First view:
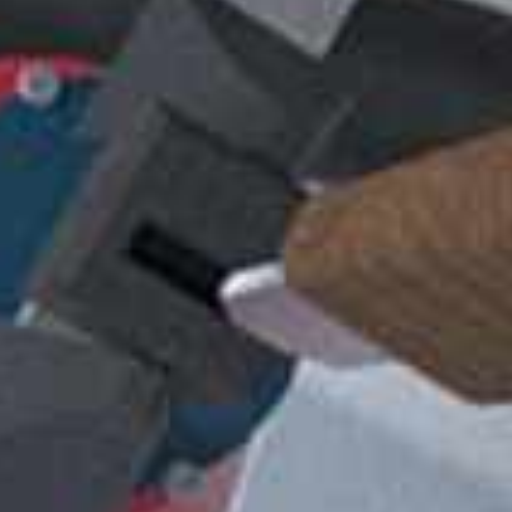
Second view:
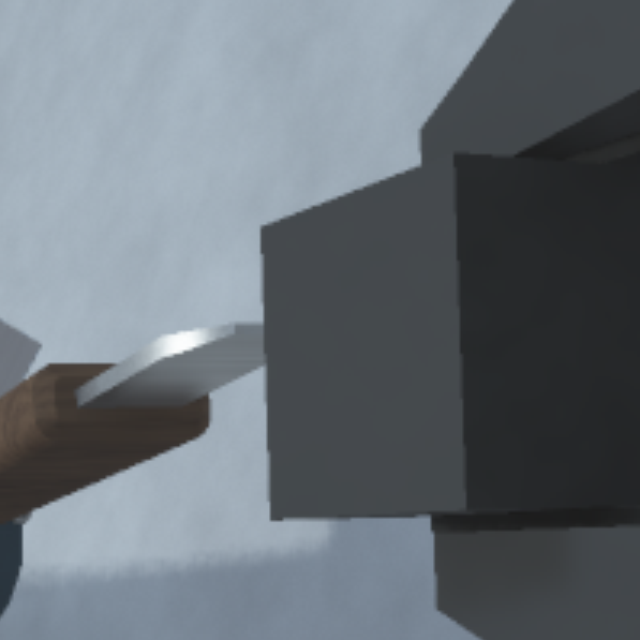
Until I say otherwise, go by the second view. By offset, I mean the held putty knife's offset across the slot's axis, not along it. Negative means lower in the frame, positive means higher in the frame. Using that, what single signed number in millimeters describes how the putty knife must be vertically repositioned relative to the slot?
-4 mm

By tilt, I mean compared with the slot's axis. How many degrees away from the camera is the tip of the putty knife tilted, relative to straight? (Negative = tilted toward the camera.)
-2.8°

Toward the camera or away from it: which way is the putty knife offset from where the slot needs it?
Away

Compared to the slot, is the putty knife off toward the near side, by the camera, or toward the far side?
Toward the far side, 4 mm.

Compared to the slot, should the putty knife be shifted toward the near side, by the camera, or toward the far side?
Toward the near side, 4 mm.

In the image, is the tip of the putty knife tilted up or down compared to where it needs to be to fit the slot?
up
